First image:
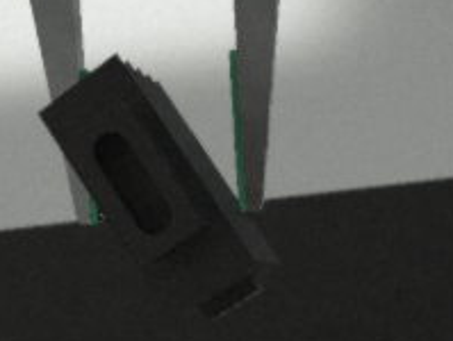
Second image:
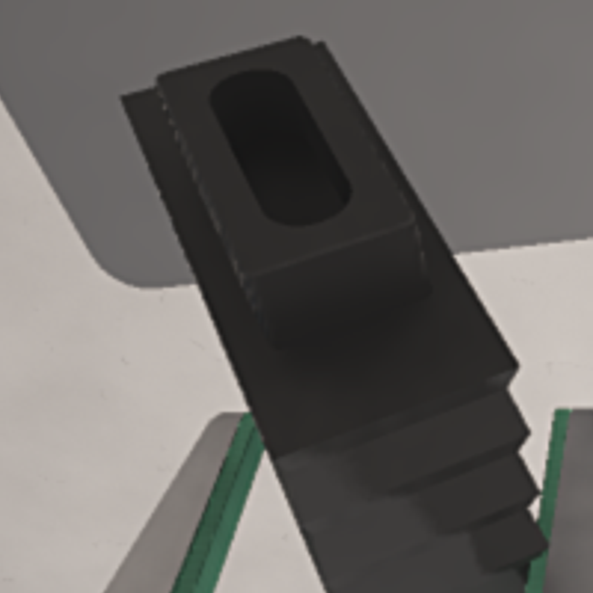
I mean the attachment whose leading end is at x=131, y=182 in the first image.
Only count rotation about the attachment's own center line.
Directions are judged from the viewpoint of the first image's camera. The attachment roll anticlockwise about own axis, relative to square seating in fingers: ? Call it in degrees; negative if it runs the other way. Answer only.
30

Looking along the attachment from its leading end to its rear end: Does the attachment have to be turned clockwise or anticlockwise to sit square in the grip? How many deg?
clockwise, 30 degrees

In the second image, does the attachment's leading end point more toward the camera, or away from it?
toward
